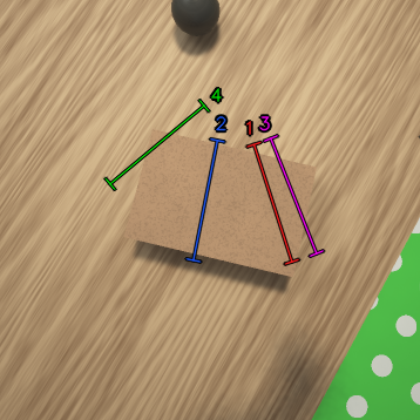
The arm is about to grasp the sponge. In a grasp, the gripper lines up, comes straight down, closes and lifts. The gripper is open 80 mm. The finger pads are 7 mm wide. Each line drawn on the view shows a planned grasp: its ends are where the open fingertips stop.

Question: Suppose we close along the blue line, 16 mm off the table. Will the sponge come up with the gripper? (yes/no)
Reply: yes
